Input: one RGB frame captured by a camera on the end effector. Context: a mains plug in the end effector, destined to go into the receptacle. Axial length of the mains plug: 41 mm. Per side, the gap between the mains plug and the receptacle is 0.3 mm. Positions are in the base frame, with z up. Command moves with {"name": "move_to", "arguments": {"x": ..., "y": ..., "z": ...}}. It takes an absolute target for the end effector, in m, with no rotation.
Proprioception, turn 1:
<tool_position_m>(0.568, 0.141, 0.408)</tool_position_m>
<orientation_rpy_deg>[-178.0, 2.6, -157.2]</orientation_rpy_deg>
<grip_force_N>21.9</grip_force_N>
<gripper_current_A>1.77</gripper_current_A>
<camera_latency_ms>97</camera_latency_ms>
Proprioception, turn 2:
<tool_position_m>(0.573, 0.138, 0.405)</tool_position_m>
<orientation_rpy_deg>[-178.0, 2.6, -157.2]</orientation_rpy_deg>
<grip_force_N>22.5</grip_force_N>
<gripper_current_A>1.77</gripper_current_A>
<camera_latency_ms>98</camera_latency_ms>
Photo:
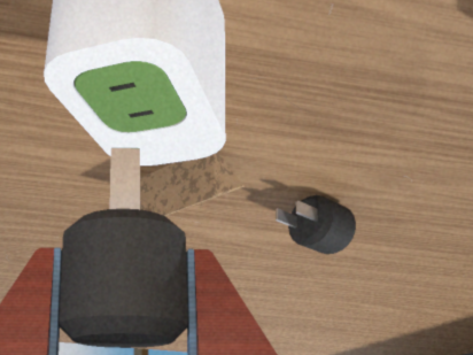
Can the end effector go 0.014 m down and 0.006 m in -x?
{"name": "move_to", "arguments": {"x": 0.567, "y": 0.138, "z": 0.391}}

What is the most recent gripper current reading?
1.77 A

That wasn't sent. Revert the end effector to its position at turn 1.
{"name": "move_to", "arguments": {"x": 0.568, "y": 0.141, "z": 0.408}}

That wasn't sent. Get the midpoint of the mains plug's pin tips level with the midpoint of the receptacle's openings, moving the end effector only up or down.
{"name": "move_to", "arguments": {"x": 0.573, "y": 0.138, "z": 0.382}}
